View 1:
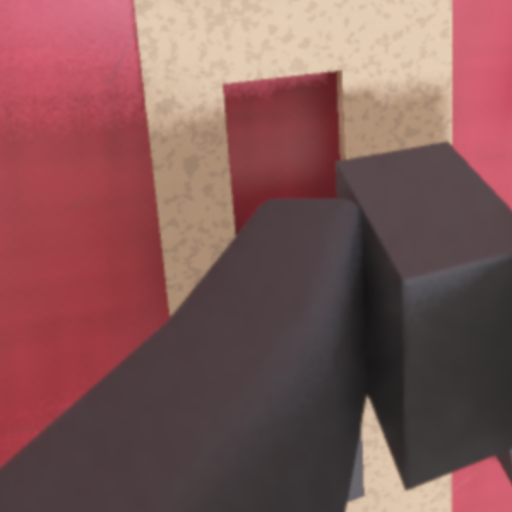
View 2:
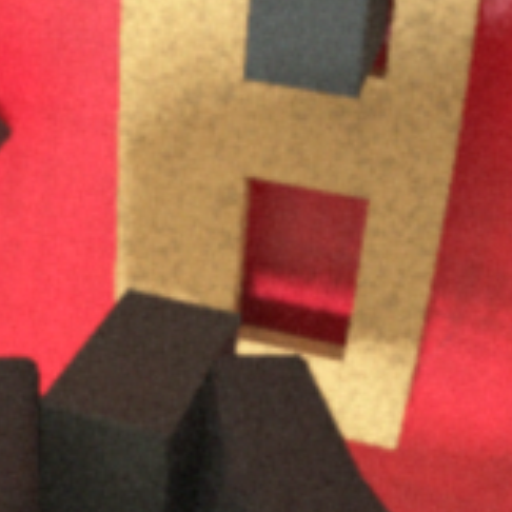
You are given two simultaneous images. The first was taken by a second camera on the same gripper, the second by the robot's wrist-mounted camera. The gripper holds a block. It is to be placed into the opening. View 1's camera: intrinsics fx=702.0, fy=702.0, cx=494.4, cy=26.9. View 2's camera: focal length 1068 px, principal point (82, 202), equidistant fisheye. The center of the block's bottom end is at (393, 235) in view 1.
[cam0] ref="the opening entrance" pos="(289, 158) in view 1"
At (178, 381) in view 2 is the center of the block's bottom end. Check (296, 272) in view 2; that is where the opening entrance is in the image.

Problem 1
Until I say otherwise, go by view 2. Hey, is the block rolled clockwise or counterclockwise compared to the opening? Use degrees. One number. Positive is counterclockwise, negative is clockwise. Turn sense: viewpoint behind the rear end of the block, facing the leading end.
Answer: 0
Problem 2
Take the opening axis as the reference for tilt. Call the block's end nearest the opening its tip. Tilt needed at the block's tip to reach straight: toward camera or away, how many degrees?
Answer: Toward, 2°
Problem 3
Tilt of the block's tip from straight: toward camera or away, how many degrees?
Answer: Away, 2°
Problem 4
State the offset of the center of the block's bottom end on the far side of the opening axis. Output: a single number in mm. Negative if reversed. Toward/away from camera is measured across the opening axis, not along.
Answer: +2.6
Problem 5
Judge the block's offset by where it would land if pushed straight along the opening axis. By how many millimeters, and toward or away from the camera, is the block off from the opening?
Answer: 2.6 mm away from the camera.
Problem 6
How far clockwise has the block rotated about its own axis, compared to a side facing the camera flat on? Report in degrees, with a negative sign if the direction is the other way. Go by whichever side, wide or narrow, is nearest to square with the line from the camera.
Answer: -22
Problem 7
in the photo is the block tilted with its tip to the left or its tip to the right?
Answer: right
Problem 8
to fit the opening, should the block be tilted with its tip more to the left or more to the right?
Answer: left
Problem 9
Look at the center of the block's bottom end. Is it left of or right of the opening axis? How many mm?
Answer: left, 6.5 mm
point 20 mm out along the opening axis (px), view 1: (319, 231)
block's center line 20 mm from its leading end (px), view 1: (469, 360)
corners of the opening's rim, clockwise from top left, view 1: (222, 83), (342, 69), (348, 225), (236, 248)
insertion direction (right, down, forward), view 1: [-0.42, -0.23, 0.88]
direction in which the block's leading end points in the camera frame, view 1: [-0.44, -0.26, 0.86]
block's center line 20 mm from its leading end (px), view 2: (104, 498)
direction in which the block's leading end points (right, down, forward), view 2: [0.40, -0.40, 0.82]
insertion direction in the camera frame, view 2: [0.38, -0.44, 0.81]
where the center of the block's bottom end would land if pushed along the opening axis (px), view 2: (241, 265)
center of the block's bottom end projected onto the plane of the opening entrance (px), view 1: (340, 146)
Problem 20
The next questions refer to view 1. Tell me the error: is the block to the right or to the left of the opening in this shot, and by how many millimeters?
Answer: To the right, 6.7 millimeters
